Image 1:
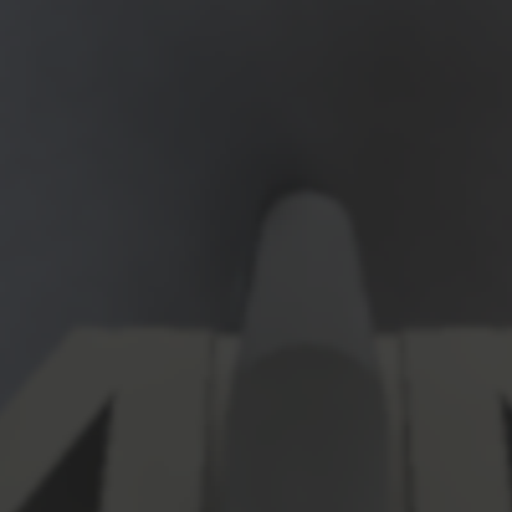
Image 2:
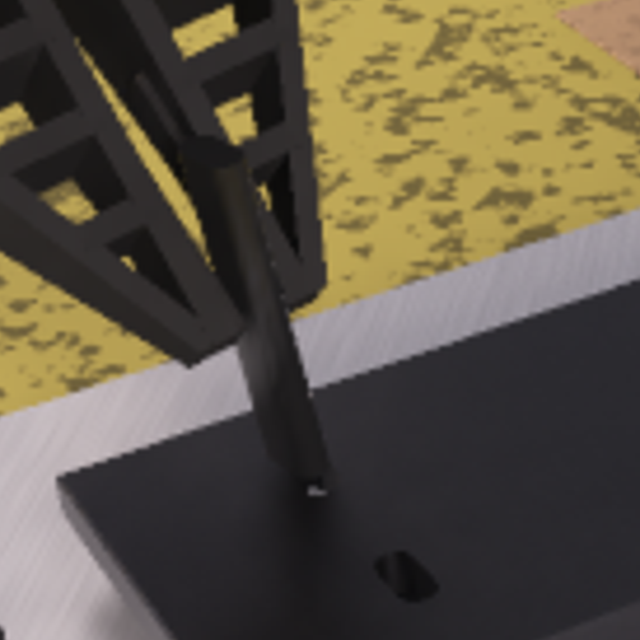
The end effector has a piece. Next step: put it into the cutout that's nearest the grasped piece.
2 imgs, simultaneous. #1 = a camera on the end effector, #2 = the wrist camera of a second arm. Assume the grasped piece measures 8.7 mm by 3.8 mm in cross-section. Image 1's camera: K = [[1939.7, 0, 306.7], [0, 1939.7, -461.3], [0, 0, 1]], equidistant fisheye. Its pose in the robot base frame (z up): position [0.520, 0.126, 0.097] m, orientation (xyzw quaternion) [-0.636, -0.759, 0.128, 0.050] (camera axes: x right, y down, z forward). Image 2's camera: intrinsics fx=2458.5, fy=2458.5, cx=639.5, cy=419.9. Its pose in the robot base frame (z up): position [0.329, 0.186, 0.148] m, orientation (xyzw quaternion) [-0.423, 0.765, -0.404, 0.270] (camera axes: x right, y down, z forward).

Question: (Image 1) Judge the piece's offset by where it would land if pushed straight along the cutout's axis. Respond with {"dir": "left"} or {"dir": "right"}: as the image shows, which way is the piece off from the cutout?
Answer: {"dir": "right"}
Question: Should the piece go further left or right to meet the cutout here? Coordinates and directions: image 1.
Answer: left
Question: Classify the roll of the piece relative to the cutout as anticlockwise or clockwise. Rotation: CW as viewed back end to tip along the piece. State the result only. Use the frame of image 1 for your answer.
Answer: Anticlockwise
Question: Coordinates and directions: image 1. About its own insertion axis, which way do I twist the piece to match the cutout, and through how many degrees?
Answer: Clockwise, through 11 degrees.
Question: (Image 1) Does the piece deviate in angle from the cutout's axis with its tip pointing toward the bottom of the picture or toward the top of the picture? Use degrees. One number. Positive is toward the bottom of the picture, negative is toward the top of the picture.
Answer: -2
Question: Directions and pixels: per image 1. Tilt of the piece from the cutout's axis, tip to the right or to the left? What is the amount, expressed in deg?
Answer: 5 degrees left
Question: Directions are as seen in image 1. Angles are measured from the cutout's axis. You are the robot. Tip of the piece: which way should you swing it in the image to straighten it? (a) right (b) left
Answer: a
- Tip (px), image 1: (307, 296)
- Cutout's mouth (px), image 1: (284, 285)
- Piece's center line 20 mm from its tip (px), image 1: (307, 393)
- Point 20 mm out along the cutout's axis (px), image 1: (221, 359)
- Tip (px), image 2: (298, 459)
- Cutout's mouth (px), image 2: (311, 470)
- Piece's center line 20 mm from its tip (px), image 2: (250, 290)
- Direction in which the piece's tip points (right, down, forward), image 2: [0.15, 0.82, 0.55]
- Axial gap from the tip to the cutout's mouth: 1.8 mm
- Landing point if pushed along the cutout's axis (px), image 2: (301, 474)
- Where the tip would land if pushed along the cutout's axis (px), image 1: (310, 291)
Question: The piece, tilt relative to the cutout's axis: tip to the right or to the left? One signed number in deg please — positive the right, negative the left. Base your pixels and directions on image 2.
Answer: 5
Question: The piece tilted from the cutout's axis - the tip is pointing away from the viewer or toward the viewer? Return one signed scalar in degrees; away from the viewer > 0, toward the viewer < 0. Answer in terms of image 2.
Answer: 1
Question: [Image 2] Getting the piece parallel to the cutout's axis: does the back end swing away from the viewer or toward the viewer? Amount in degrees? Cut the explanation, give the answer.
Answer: 1 degree away
